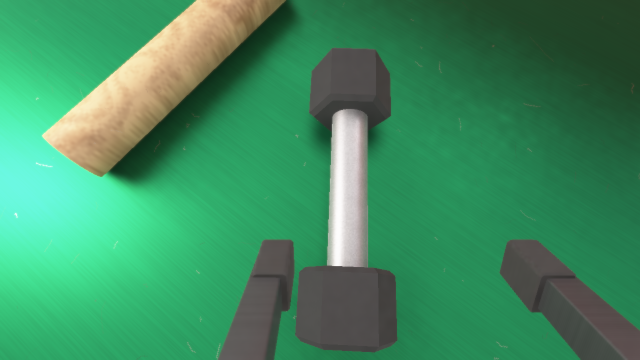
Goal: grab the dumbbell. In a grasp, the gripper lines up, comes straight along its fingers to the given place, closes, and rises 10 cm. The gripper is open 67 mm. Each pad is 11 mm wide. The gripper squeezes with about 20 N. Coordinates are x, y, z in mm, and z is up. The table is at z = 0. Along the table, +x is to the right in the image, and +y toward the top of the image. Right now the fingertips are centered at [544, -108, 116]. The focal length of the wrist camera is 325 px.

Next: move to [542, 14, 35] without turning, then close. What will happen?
It slips out of the fingers as they lift.

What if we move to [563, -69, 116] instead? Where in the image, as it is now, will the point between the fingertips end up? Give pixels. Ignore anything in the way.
[441, 146]

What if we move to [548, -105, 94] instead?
[395, 253]

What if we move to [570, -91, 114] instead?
[469, 205]

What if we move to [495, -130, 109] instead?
[245, 329]

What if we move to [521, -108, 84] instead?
[326, 263]

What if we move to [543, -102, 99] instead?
[383, 243]
